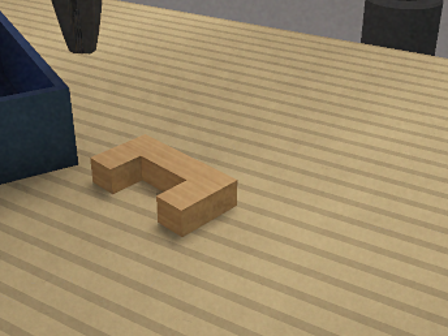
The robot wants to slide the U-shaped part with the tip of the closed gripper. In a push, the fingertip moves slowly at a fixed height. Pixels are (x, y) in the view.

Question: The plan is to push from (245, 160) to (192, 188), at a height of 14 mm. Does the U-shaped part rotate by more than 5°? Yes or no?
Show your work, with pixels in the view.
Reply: In the view, it goes mostly left.
The center of mass is at (166, 178). Projected to the push's height, it's at (166, 173).
The push's line passes below the center of mass.
Pushing left, below the center of mass, turns it clockwise.
Answer: Yes
